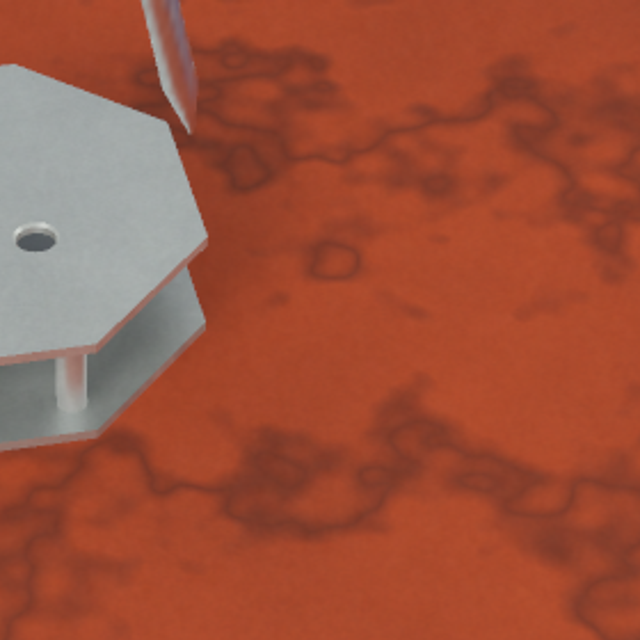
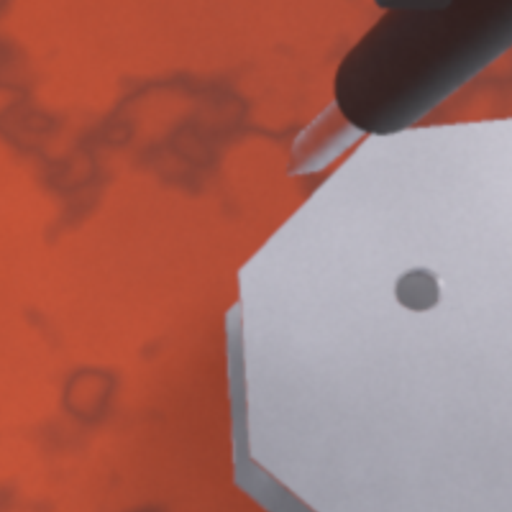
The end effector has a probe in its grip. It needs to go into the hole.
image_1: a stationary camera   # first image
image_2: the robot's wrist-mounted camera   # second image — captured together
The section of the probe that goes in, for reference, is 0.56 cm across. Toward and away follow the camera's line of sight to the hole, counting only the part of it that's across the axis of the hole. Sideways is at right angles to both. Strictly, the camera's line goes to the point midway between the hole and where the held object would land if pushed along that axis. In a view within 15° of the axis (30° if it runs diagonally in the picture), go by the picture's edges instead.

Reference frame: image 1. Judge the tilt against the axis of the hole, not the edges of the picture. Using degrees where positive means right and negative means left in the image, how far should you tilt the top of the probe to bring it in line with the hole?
12.7°
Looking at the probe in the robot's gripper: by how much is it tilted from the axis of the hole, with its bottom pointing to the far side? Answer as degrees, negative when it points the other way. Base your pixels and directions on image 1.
-9.6
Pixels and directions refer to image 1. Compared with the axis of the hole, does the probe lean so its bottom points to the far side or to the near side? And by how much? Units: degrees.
Near side, 9.6°
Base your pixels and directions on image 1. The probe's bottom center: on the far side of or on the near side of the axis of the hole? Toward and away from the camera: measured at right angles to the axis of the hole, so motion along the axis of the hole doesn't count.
Near side
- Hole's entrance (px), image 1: (36, 237)
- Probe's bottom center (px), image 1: (191, 132)
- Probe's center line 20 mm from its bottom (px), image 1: (164, 16)
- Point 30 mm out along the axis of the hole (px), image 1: (31, 84)
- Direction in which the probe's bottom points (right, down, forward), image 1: [0.26, 0.80, 0.55]
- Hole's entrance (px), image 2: (419, 289)
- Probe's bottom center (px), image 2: (288, 172)
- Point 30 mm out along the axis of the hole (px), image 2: (492, 192)
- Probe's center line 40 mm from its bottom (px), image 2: (440, 32)
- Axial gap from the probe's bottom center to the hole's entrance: 24 mm
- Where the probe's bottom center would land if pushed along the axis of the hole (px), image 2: (261, 249)
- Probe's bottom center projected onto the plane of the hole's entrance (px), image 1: (189, 252)
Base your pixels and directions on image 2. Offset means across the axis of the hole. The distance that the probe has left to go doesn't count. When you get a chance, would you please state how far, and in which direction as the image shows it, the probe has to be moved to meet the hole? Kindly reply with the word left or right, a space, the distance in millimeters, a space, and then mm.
right 25 mm
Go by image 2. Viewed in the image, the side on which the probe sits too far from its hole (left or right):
Left
